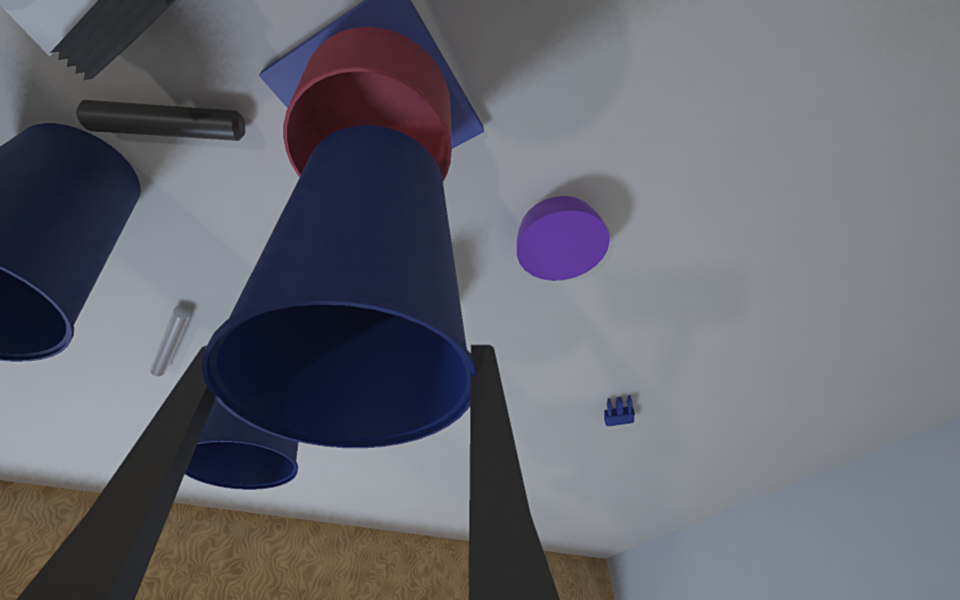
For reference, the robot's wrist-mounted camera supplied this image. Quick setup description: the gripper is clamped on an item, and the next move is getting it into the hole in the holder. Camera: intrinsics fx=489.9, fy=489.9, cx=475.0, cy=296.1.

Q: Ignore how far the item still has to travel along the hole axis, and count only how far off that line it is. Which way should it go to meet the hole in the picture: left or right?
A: Left

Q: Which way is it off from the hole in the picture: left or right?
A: Right

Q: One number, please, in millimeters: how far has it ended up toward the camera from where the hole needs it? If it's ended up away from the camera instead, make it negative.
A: -5.4 mm

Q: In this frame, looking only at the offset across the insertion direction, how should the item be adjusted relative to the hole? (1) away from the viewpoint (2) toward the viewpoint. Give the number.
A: 2
